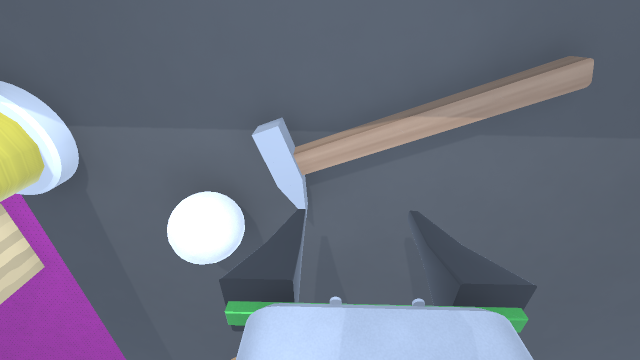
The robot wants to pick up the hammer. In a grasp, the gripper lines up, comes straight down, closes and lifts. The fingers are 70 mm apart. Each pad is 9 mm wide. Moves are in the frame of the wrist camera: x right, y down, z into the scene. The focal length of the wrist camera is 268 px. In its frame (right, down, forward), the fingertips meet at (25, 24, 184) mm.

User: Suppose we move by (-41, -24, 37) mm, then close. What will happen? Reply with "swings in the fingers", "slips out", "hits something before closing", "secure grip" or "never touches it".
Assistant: secure grip

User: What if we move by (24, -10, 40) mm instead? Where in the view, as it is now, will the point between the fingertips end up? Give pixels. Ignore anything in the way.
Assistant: (378, 196)
